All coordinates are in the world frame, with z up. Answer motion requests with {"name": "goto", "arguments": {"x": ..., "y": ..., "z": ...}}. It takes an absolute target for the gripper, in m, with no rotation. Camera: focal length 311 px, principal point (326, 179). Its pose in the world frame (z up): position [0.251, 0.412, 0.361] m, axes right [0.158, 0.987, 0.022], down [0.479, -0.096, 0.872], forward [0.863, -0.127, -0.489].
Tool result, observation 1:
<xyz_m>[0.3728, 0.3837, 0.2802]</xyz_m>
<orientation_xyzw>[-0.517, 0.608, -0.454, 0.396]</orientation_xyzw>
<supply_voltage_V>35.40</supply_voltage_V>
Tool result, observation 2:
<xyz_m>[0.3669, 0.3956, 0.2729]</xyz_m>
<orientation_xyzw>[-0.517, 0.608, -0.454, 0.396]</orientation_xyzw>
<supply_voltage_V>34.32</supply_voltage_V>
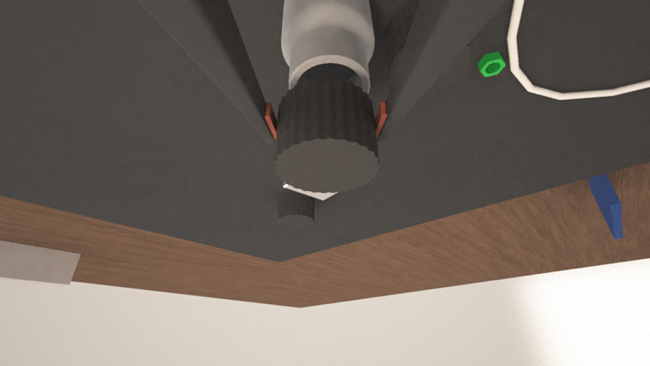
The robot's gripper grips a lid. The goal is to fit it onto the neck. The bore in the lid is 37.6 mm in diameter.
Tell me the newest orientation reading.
[-0.517, 0.608, -0.454, 0.396]
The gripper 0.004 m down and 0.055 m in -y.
{"name": "goto", "arguments": {"x": 0.3669, "y": 0.3406, "z": 0.2689}}
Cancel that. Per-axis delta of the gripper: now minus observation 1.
[-0.0059, 0.0119, -0.0073]
